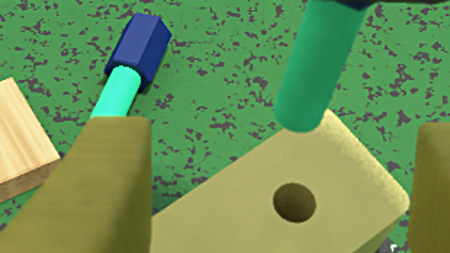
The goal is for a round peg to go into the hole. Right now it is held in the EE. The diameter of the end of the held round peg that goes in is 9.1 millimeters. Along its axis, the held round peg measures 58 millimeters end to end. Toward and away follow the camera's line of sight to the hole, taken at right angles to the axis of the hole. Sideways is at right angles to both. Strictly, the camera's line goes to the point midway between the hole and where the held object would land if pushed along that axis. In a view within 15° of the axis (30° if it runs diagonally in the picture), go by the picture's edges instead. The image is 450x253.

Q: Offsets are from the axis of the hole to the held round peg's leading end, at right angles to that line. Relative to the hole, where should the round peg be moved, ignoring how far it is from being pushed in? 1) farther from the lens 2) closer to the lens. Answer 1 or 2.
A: 1
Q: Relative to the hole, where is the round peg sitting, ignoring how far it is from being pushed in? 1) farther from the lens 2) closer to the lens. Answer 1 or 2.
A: 2
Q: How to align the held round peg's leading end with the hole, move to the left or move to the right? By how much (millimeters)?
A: 7.0 mm right
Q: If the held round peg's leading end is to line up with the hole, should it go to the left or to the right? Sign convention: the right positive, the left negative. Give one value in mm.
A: 7.0
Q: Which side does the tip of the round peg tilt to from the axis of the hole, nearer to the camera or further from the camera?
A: nearer
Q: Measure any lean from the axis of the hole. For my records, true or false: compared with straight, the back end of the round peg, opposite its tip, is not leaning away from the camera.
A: False
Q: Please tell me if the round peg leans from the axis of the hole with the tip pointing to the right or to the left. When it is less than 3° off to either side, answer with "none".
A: none
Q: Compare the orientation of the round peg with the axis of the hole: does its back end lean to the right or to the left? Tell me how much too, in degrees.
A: 2° left
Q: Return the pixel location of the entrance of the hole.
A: (294, 202)
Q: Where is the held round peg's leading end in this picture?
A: (298, 111)
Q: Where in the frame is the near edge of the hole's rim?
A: (286, 220)
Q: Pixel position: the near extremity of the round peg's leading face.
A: (289, 130)
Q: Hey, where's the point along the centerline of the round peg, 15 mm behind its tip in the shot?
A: (316, 62)
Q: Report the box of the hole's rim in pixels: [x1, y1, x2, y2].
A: [272, 182, 316, 223]
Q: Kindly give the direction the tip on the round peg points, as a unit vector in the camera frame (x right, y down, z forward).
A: [-0.13, 0.53, 0.84]
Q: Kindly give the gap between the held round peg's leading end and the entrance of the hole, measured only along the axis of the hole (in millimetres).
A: 40.9
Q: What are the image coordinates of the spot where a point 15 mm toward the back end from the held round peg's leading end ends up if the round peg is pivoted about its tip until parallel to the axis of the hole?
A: (317, 67)
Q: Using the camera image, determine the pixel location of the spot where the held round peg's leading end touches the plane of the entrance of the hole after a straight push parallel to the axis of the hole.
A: (257, 206)
